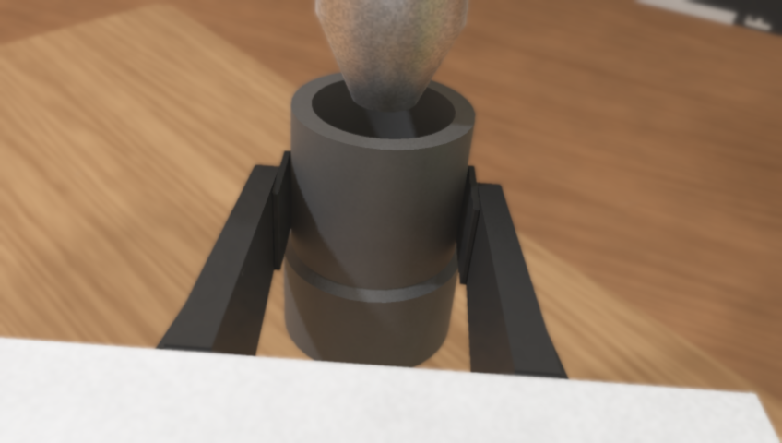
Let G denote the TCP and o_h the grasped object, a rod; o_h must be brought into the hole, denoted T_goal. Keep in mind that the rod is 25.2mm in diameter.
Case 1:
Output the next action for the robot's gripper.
It's lined up and straight, so guide it straight in.
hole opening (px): (383, 105)
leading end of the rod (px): (384, 97)
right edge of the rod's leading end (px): (417, 100)
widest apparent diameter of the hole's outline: 144 px
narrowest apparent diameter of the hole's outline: 61 px
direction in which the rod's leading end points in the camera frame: [-0.08, 0.83, 0.56]
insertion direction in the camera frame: [-0.08, 0.83, 0.56]
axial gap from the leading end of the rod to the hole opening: 2 mm
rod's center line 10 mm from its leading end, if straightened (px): (388, 43)
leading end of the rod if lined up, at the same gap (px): (384, 97)
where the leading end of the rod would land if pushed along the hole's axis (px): (383, 106)
